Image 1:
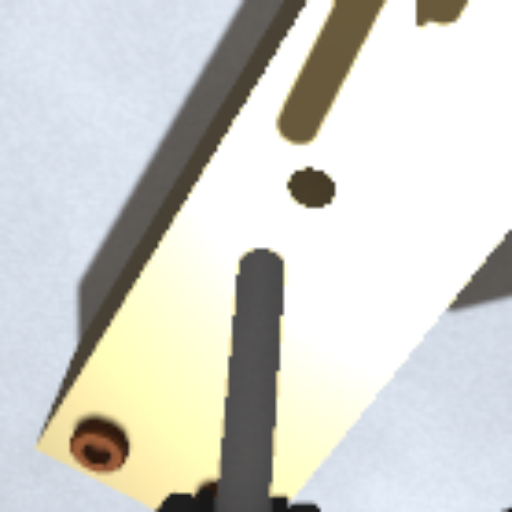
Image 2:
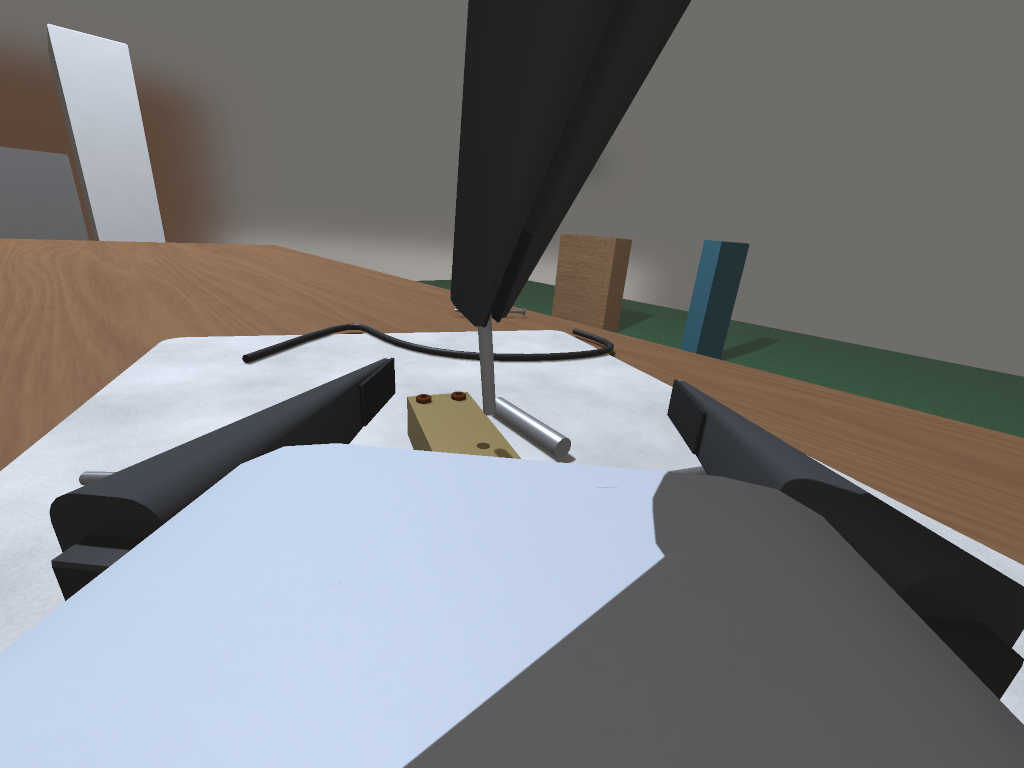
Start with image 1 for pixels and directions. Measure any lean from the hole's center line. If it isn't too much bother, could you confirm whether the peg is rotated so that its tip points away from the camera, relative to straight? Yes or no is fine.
Yes

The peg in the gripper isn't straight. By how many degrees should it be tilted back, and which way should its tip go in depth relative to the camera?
2.8°, tip toward the camera

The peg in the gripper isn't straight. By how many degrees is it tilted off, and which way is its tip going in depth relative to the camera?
2.8°, tip away from the camera

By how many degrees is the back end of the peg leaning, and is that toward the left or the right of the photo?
9.0°, toward the right.

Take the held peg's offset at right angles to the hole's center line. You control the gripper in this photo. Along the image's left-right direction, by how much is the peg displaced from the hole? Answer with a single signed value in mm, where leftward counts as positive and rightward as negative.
+2.0 mm

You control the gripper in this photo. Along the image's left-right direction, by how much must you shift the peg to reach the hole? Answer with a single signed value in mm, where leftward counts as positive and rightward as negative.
-2.0 mm
